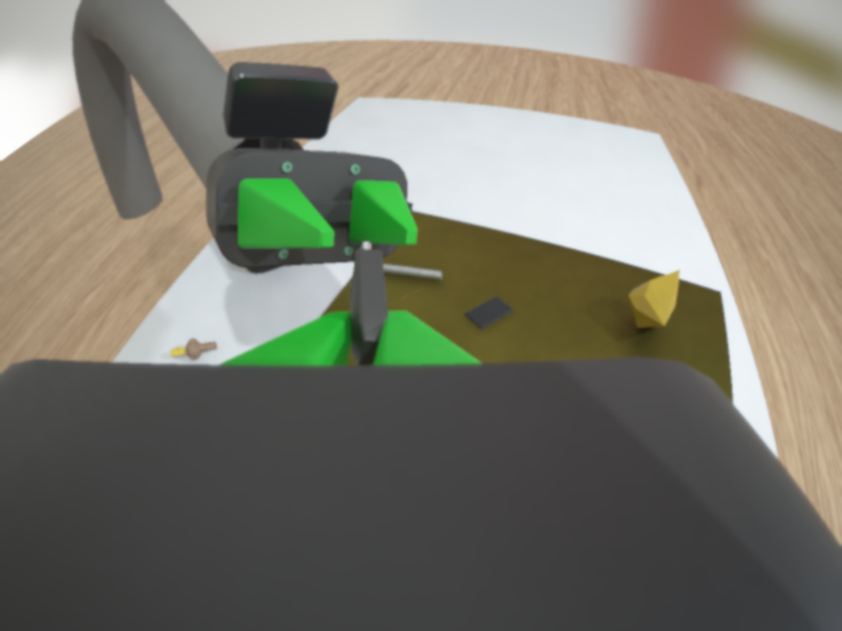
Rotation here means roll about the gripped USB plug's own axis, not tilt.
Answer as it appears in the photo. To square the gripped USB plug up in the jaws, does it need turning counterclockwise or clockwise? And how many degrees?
Counterclockwise, 13°
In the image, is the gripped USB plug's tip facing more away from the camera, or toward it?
Away
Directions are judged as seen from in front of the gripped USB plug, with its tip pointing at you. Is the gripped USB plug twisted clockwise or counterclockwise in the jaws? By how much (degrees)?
Counterclockwise, 13°
